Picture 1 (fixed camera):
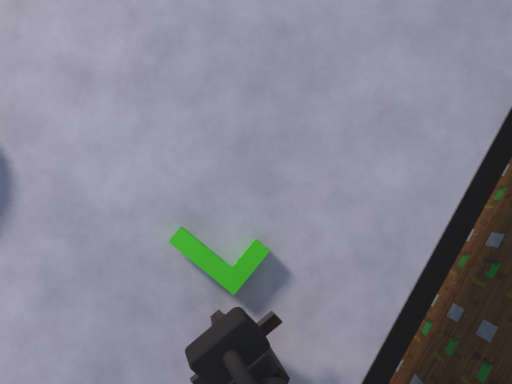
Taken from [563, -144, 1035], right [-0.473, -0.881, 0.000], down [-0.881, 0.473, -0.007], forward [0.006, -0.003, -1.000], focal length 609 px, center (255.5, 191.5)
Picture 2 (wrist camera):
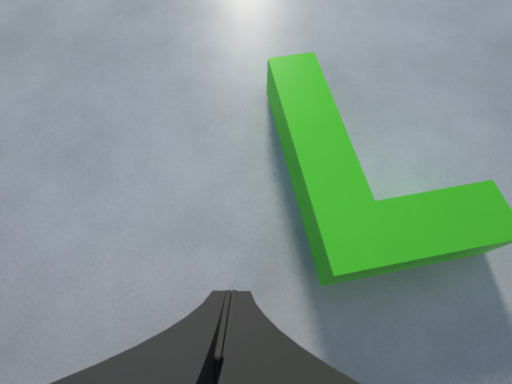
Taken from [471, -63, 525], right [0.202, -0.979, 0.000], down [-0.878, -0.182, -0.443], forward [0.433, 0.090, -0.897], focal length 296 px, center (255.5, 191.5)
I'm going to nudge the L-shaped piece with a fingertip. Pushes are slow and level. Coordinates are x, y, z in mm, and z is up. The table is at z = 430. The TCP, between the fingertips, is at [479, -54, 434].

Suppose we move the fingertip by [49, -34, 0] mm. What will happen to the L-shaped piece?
It slides, and turns counterclockwise by about 30° (seen from above).

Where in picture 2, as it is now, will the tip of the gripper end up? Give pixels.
[361, 175]
